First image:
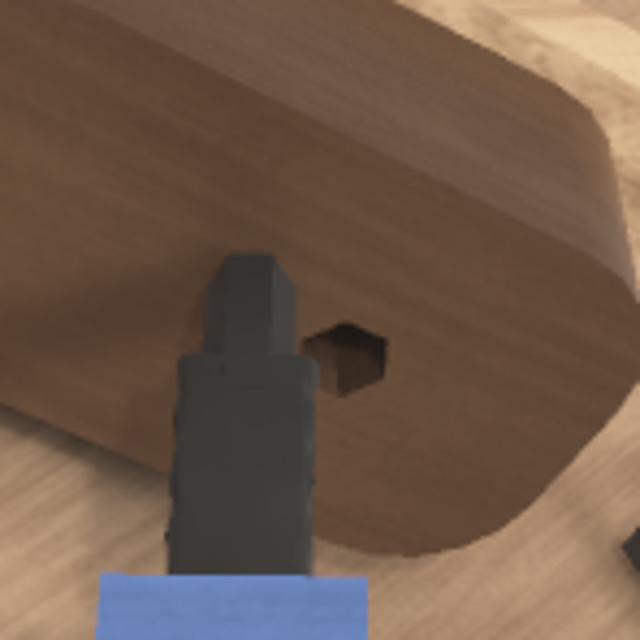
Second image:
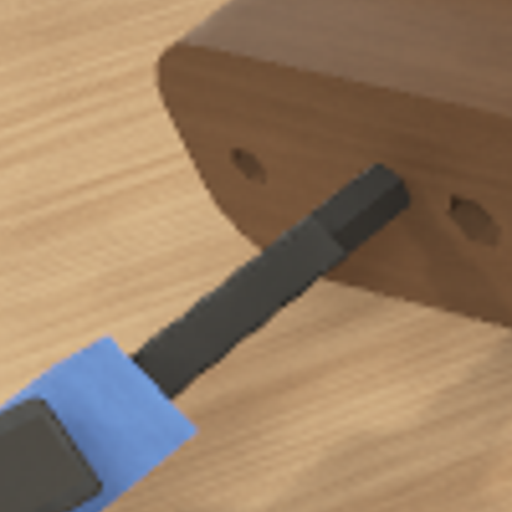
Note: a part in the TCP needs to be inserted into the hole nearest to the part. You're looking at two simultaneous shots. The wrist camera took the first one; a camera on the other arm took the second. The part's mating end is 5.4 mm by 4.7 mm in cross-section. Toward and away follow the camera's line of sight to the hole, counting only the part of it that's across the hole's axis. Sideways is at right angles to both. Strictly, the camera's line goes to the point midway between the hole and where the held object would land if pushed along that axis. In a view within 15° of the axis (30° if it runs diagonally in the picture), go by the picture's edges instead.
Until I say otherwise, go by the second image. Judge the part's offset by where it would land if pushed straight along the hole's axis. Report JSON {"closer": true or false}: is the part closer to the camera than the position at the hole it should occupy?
{"closer": false}
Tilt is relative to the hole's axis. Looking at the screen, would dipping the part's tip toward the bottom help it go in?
No
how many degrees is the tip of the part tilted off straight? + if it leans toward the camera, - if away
+4°
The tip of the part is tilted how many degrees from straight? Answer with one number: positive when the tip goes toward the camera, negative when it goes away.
+4°
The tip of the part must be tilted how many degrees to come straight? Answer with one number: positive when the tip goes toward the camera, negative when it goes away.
-4°
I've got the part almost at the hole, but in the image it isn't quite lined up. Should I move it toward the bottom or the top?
bottom
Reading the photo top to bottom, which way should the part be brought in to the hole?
Toward the bottom
